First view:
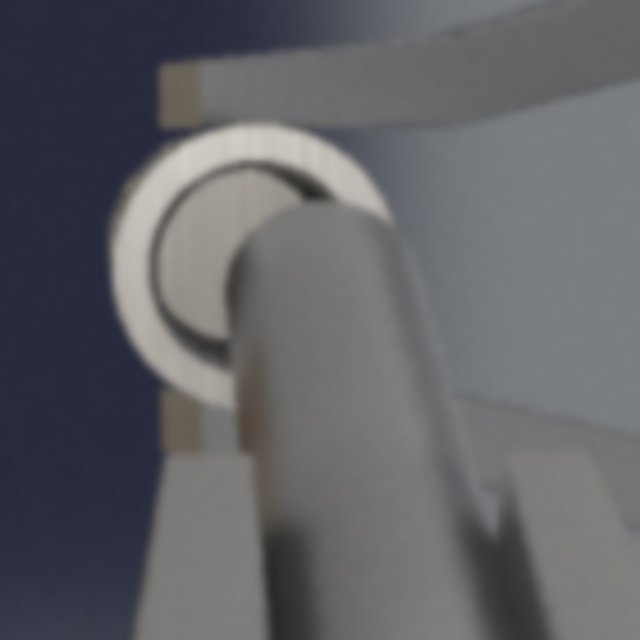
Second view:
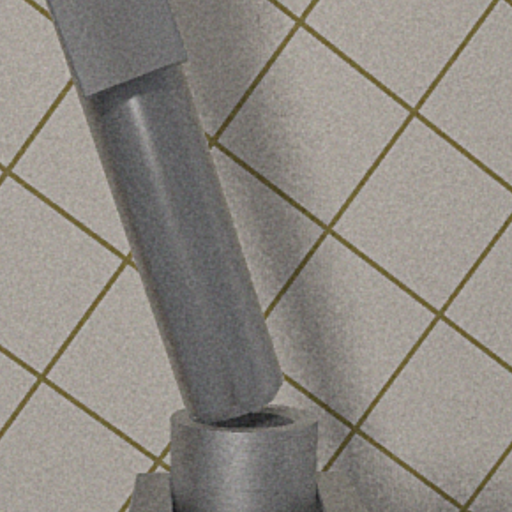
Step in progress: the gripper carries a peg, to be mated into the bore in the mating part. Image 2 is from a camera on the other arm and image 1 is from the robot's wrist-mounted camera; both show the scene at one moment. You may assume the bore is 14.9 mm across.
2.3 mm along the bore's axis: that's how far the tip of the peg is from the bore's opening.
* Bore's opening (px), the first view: (256, 268)
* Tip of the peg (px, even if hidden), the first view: (321, 283)
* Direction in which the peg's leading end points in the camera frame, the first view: [-0.04, -0.36, 0.93]
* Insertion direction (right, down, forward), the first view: [-0.05, -0.04, 1.00]
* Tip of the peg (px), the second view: (239, 407)
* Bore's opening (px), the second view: (244, 416)
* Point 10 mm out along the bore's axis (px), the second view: (245, 349)
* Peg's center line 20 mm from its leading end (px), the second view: (194, 274)
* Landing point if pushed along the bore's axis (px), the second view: (239, 423)
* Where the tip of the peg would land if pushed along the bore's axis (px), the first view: (318, 282)
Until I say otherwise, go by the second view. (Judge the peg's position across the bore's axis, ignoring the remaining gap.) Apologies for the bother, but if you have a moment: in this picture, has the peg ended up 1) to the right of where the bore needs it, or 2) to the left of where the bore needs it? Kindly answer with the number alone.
2
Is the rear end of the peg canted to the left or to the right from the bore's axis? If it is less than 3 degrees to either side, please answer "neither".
Left
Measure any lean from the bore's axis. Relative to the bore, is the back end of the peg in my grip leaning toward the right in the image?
No
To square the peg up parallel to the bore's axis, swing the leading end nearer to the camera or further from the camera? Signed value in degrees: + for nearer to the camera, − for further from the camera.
1
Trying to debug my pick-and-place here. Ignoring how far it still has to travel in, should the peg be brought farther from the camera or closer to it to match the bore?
Farther
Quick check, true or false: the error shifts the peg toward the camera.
True
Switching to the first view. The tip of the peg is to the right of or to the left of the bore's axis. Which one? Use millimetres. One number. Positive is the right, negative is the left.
5
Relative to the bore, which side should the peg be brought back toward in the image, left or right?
Left
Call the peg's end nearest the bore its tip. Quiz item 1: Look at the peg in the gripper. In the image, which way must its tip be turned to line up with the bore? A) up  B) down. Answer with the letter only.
B
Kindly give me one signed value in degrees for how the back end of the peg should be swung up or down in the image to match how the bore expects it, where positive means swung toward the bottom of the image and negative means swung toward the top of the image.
-19°
